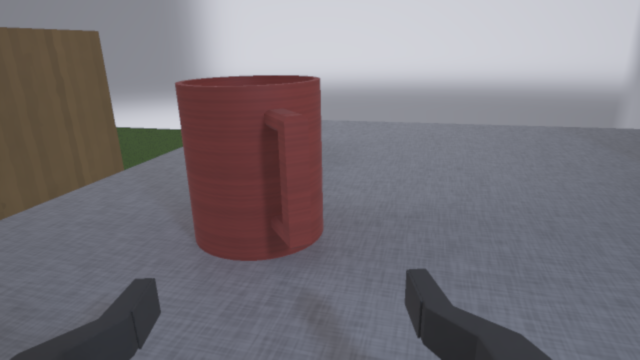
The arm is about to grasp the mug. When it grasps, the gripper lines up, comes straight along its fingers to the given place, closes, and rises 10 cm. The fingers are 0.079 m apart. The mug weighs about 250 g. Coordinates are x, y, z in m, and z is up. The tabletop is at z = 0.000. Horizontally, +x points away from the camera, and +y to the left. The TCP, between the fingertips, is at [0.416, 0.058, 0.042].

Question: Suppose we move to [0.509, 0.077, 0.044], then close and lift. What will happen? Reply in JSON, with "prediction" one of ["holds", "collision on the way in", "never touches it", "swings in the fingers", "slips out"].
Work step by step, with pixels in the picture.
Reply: Open fingertips: [189, 190] and [335, 186]
Their height above the table: 0.044 m
Way in: clear.
The fingers overlap it by 0.024 m from their tips.
Width at the pads: 0.010 m
Once gripped, the pads press on it about 5° from head-on.
Weight: about 250 g
Center of mass: [259, 172]
The pads can hold that.
Answer: {"prediction": "holds"}

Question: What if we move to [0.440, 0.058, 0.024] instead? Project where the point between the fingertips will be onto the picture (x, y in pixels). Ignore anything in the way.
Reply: [290, 294]

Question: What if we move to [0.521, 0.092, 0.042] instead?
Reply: [239, 185]

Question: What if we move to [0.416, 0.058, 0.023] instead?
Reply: [285, 338]

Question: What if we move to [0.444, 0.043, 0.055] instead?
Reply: [327, 216]
